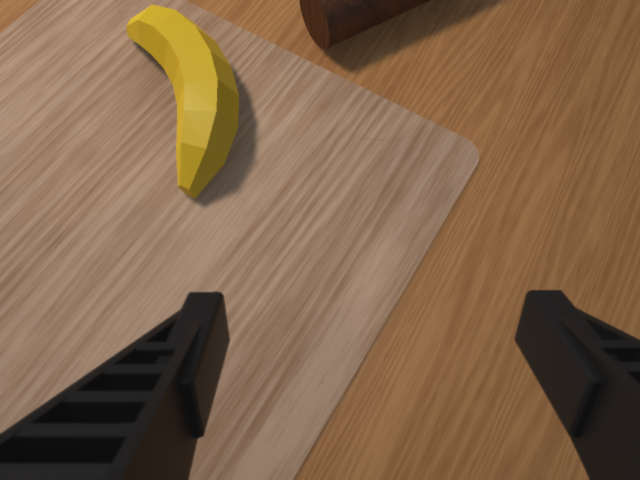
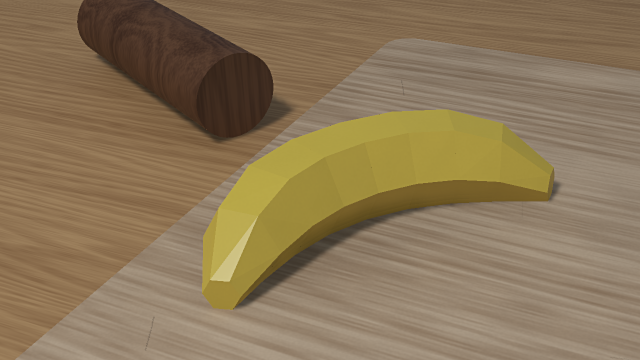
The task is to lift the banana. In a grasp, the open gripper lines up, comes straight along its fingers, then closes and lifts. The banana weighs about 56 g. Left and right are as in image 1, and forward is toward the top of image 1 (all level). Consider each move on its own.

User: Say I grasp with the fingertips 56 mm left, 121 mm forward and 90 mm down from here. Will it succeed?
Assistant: Yes

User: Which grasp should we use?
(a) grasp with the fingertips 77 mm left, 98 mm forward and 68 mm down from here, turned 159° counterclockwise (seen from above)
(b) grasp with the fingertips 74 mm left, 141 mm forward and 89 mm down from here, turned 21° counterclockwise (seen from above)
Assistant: (b)

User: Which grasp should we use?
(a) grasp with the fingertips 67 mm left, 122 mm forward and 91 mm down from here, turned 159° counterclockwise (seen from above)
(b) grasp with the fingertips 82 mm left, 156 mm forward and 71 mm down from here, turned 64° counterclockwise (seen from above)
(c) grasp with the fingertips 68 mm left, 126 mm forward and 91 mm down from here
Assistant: (c)

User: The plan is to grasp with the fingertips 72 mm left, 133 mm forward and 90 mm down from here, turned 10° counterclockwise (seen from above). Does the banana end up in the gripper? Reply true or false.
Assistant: true

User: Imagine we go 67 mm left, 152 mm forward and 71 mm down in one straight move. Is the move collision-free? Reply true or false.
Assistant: true
